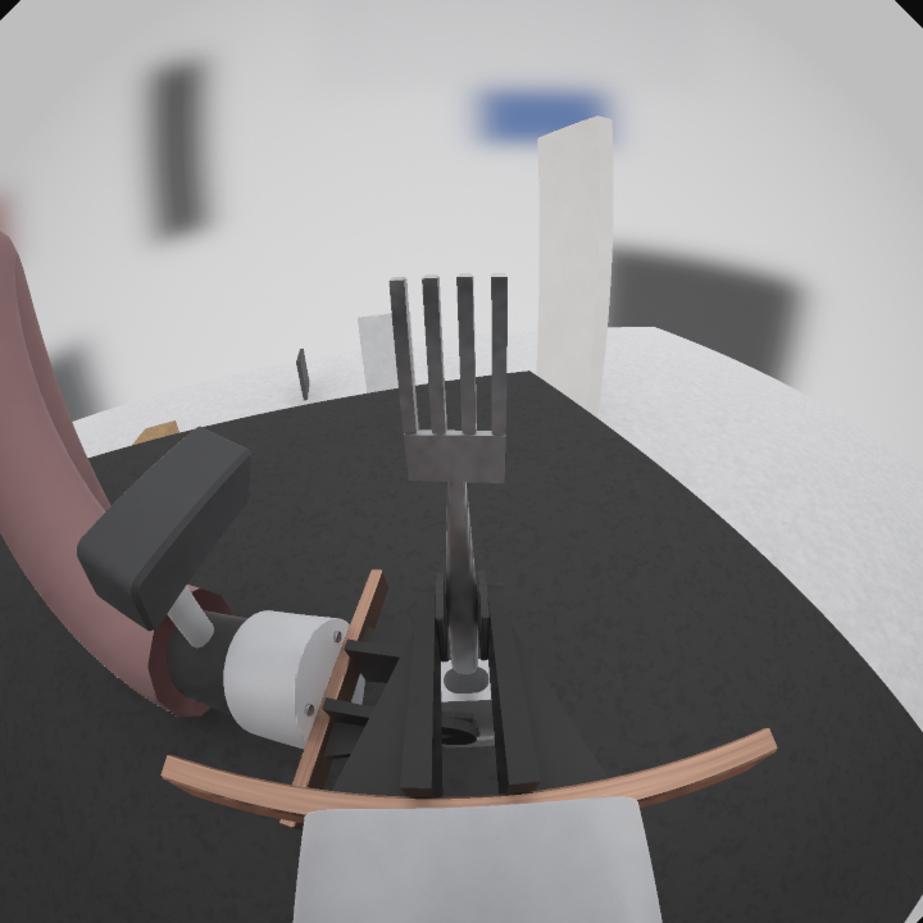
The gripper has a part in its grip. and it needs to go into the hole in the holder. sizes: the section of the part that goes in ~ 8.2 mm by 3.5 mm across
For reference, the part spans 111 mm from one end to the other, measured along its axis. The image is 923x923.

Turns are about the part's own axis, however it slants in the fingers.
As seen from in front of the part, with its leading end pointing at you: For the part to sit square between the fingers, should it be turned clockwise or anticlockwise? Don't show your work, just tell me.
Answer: clockwise
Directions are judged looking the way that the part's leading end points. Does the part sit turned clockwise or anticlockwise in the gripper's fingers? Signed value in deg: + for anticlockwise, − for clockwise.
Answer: -7.3
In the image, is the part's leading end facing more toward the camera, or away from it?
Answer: away
